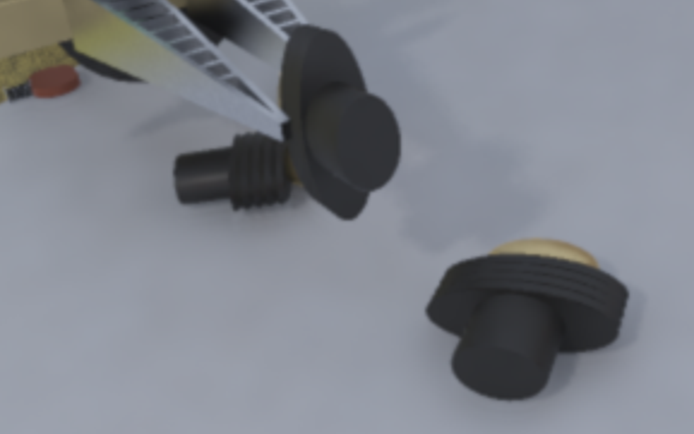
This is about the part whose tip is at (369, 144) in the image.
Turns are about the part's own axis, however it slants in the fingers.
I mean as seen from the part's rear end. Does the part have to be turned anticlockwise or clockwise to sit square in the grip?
Clockwise
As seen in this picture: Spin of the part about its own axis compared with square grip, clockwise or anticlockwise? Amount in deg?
Clockwise, 5 degrees
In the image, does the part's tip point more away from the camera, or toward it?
Toward
